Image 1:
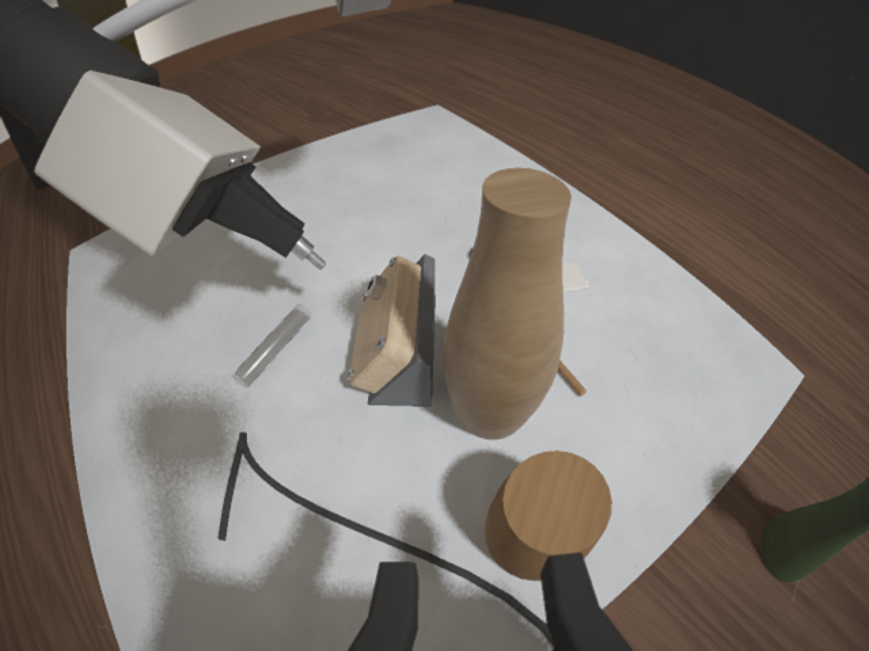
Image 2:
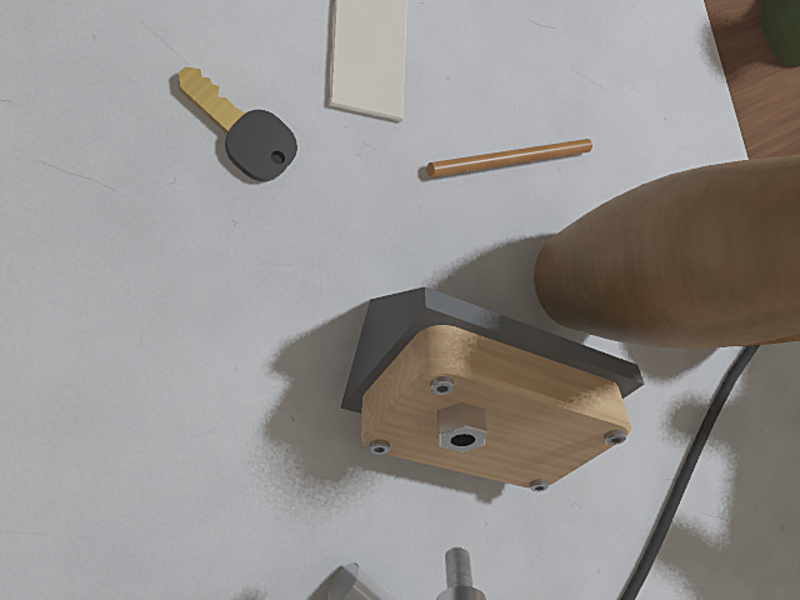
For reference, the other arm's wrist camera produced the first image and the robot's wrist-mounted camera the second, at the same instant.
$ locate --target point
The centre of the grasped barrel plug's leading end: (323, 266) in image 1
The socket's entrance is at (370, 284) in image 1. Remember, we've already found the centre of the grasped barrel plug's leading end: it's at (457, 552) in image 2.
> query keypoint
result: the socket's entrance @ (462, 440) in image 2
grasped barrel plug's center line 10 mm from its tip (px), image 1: (309, 254)
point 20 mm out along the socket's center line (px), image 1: (336, 269)
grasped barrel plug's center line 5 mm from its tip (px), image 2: (458, 573)
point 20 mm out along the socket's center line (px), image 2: (471, 520)
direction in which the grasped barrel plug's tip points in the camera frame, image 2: [0.00, -0.53, 0.85]
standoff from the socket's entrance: 26 mm
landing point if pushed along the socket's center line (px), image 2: (447, 445)
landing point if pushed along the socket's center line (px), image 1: (367, 286)
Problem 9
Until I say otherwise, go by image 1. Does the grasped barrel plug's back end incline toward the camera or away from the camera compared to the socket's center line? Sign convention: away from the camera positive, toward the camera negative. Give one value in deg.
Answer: -2.8
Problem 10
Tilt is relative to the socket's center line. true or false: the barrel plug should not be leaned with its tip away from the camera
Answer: true
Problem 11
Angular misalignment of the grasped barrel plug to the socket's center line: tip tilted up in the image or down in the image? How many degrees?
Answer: 15.5° down
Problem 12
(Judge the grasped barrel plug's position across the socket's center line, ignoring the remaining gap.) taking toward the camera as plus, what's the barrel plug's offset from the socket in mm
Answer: -4 mm
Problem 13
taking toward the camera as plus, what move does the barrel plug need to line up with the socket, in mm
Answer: +4 mm
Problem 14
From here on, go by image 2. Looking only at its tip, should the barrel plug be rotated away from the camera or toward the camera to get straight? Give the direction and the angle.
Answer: Toward the camera, 15.7°
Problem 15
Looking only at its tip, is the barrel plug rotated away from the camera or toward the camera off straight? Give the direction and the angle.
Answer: Away from the camera, 15.7°
